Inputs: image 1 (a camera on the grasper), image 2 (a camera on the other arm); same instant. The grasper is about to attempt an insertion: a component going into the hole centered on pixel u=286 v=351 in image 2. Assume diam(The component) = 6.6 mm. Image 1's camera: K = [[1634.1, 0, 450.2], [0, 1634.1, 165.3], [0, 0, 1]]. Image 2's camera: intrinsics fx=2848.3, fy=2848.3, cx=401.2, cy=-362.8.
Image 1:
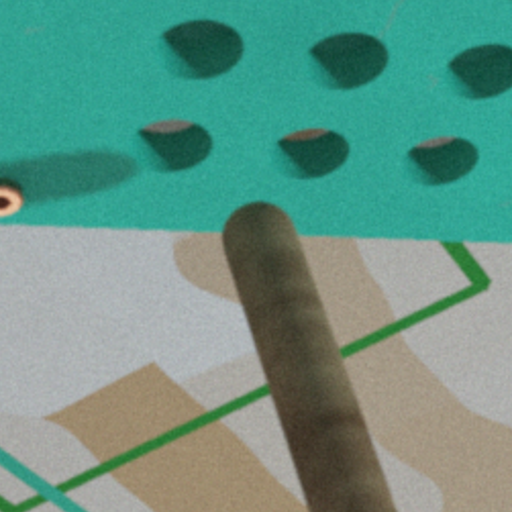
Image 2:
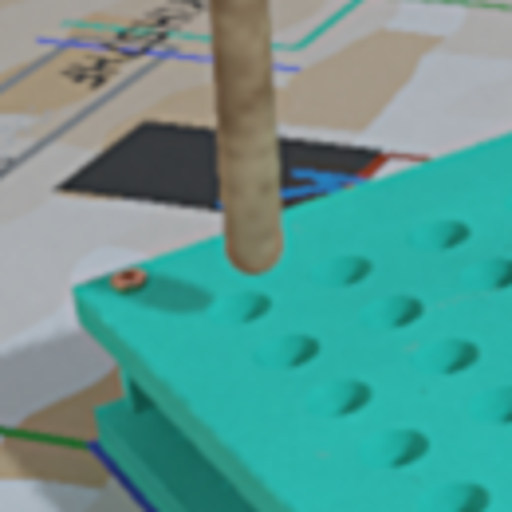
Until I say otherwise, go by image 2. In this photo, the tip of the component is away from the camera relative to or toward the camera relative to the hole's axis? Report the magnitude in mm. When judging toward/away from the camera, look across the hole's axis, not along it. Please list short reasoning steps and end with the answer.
Image 2: tip at [255, 270], hole at [286, 351]
Image 1: tip at [249, 210], hole at [309, 154]
Let g be the gap along the axis, d the offset away from image 2's camera, and s the offset to the right in image 2
s ≈ -1.9 mm
In image 2 it looks 9.3 mm out along the axis: 0.88 g + 0.47 d = 9.3
In image 1 it looks 4.1 mm out along the axis: 0.79 g - 0.4 d - 0.47 s = 4.1
Solving: g = 7.2 mm, d = 6.3 mm
=> Away, 6.3 mm
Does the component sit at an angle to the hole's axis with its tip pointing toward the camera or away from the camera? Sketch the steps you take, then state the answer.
If it were straight, the component would be seen about 64° from end-on
It's seen about 57° from end-on
Its rear end leans 64 - 57 = 7° toward the camera, so its tip points away from the camera
=> Away
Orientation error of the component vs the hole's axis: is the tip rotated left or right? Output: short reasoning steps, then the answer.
Tip at [255, 270]
30 mm back along its center line: [241, 34]
If it were straight, that would be at [213, 22]
The difference has a component of 25.1 px right
At about 9.22 px/mm, that's 25.1 / 9.22 = 2.7 mm
Its rear end leans asin(2.7 / 30) = 5° that way, so its tip points left
=> Left
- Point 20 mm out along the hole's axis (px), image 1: [339, 334]
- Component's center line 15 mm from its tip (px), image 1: [296, 347]
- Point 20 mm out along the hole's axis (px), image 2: [259, 186]
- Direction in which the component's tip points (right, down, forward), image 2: [0.03, 0.93, 0.36]
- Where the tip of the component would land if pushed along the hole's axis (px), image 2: [265, 328]
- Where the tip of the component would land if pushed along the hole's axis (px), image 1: [240, 147]
